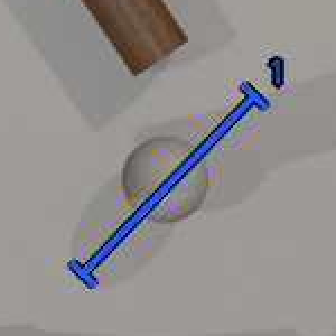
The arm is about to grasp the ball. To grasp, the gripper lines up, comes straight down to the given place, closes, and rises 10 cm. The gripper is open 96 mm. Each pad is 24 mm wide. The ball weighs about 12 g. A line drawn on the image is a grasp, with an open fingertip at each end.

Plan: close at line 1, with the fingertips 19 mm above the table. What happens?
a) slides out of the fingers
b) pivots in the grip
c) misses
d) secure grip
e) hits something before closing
d
